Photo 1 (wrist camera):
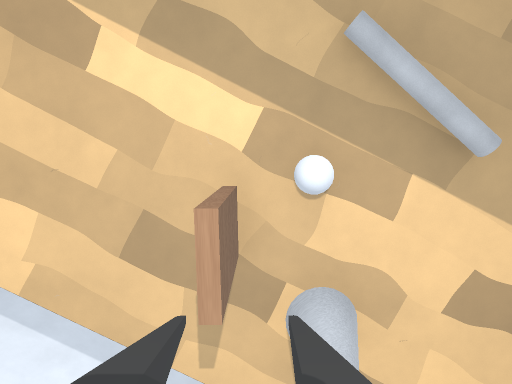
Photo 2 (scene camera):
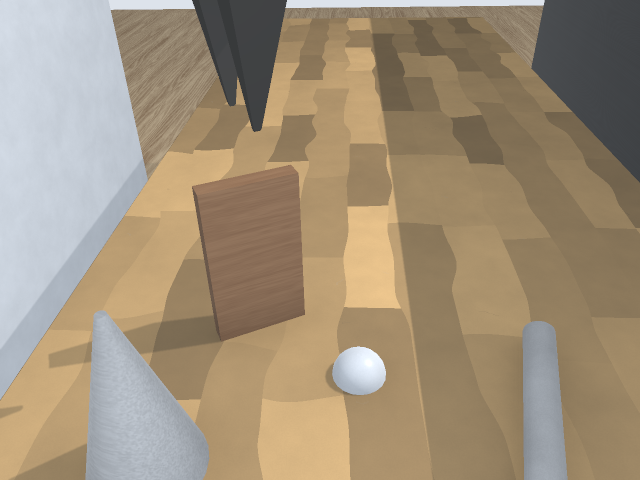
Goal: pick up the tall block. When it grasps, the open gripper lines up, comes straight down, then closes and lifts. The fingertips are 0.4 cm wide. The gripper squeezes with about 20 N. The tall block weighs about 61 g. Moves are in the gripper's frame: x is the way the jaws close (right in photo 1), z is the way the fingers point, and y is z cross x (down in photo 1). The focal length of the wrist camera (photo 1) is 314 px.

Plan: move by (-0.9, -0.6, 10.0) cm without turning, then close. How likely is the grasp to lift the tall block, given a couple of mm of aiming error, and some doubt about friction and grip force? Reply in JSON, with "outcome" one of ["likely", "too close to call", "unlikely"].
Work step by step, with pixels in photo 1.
Open fingertips: (207, 237) and (264, 236)
Their height above the table: 6.6 cm
Way in: clear.
The fingers overlap it by 5.3 cm from their tips.
Width at the pads: 1.8 cm
Once gripped, the pads press on it head-on.
Weight: about 61 g
Center of mass: (222, 238), 0.3 cm horizontally from the middle of where it's gripped
The pads can hold that.
Answer: {"outcome": "likely"}
